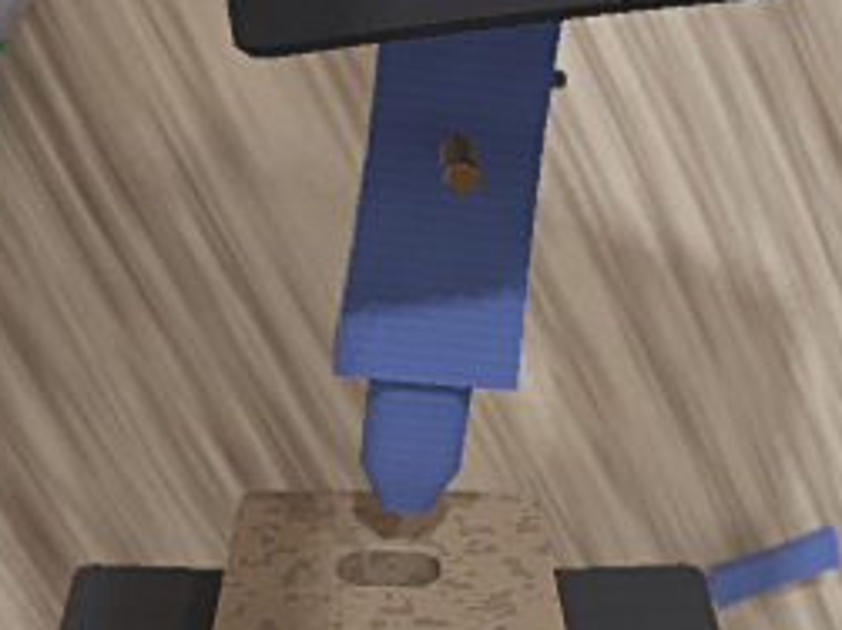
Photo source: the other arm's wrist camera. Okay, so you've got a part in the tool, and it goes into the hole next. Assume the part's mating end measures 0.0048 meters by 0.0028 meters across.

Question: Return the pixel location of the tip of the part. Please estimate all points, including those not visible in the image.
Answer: [403, 506]
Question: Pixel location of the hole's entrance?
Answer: [389, 566]
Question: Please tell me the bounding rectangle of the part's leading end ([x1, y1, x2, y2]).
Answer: [379, 497, 428, 514]
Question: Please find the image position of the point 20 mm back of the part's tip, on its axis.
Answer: [458, 95]
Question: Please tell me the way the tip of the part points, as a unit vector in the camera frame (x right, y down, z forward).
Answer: [-0.11, 0.94, 0.33]
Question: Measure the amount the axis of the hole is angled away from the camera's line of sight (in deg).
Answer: 54°
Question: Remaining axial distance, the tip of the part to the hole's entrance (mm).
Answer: 2.8 mm
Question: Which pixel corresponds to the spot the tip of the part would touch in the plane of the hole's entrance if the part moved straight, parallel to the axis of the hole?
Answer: [403, 553]
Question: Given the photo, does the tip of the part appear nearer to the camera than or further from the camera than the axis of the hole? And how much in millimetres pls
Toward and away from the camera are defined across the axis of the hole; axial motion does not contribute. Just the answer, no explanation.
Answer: further, 1.1 mm
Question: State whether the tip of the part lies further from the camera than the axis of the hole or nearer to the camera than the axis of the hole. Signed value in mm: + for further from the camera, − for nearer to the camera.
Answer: 1.1
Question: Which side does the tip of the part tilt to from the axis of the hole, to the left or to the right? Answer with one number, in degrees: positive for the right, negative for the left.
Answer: -6
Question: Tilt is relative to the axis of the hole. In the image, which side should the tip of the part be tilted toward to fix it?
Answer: Right
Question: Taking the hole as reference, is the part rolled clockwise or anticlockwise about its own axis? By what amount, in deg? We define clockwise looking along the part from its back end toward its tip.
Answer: anticlockwise, 1°
